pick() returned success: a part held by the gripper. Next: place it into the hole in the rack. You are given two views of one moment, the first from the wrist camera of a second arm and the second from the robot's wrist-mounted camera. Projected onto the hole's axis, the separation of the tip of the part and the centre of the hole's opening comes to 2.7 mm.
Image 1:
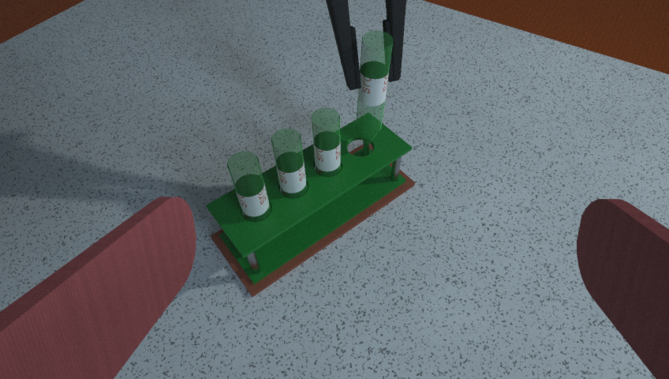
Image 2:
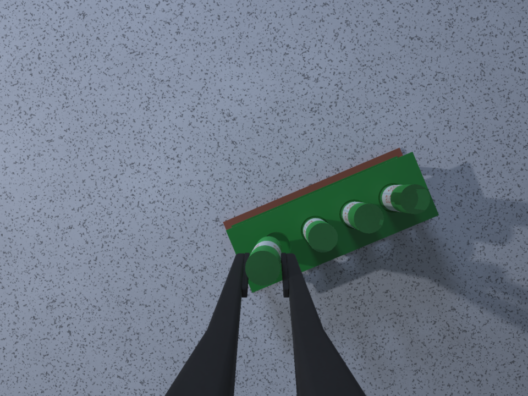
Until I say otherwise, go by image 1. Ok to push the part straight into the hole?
No. Shift the part 4 mm left and 1 mm closer to the camera. Then guide it straight in.
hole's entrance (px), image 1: (360, 146)
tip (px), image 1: (366, 142)
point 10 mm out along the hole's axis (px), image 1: (360, 134)
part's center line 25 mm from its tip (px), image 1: (370, 110)
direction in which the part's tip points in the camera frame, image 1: [-0.01, 0.61, 0.79]
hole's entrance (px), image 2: (276, 246)
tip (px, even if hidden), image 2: (269, 246)
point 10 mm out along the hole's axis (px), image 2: (276, 248)
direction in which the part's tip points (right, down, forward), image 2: [0.05, -0.02, 1.00]
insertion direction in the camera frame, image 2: [0.02, -0.02, 1.00]
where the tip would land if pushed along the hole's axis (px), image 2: (269, 245)
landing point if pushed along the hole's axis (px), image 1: (366, 145)
